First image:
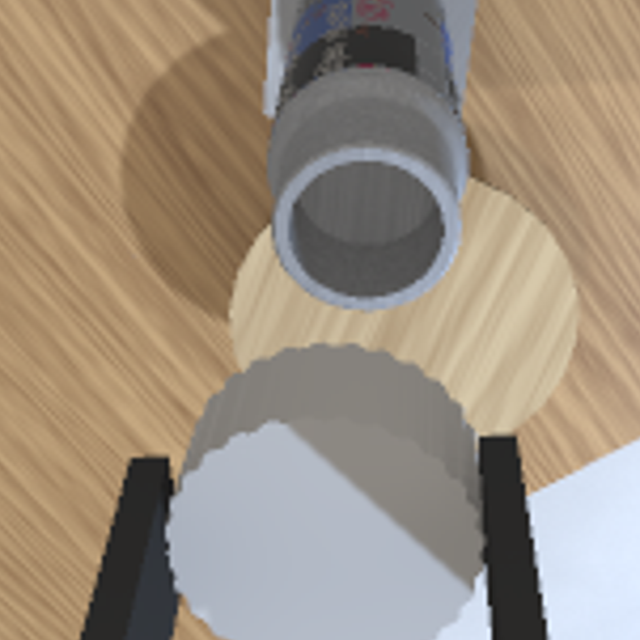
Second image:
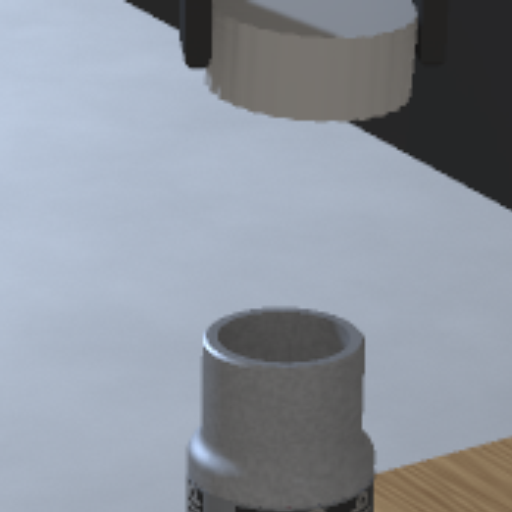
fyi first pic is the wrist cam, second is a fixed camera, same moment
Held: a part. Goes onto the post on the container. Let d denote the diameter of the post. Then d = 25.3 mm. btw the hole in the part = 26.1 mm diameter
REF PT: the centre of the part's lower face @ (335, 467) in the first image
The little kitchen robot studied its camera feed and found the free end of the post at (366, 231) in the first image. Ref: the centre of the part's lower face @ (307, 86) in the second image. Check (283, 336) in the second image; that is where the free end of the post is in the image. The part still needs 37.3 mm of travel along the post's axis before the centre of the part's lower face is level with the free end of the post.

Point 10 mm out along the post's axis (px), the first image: (365, 269)
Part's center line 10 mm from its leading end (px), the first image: (327, 531)
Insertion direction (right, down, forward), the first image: [-0.05, -0.39, 0.92]
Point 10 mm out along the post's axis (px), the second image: (285, 276)
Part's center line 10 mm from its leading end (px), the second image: (312, 22)
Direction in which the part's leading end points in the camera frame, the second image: [-0.06, 0.86, 0.51]
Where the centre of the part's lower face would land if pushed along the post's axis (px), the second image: (300, 315)
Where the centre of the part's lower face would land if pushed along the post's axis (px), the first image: (345, 287)
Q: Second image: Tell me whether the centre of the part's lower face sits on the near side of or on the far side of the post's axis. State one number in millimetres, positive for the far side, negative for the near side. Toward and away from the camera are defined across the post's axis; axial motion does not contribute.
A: 8.7
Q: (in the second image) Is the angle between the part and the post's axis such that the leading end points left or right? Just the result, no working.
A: Left
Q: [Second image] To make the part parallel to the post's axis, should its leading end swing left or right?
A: Right
